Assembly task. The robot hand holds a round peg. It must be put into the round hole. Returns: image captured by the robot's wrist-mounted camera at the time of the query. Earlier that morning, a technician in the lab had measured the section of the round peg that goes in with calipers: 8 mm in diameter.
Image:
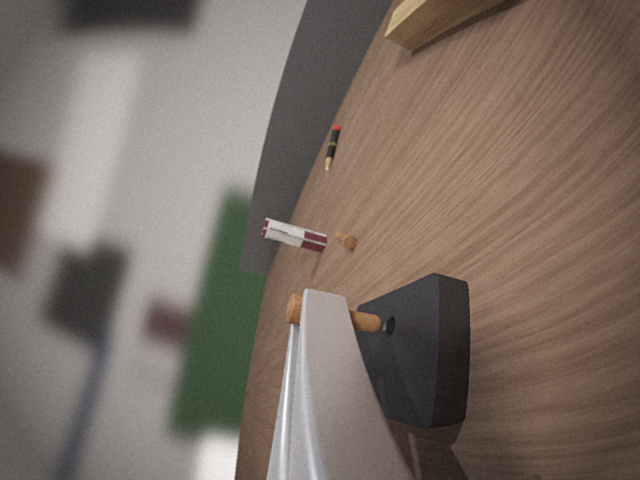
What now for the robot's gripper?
It's lined up and straight, so push it straight in.
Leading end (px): [380, 324]
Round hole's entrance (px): [389, 326]
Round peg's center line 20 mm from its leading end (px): [338, 317]
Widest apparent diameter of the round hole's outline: 18 px
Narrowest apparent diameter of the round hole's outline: 10 px
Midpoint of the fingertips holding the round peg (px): [317, 306]
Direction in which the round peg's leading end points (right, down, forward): [0.94, 0.26, 0.22]
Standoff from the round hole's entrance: 4.7 mm
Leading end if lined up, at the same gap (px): [380, 324]
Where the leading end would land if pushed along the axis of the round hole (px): [389, 326]
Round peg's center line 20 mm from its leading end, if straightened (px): [338, 317]
